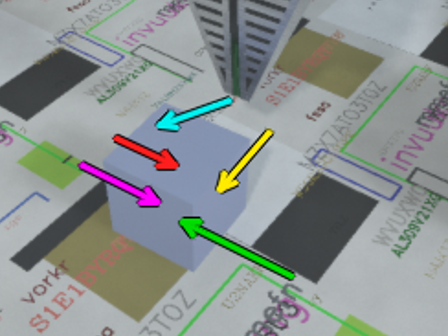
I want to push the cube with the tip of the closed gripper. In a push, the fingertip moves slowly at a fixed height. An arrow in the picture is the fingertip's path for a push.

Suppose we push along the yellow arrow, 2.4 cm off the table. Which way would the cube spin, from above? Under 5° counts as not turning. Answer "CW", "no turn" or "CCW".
CW
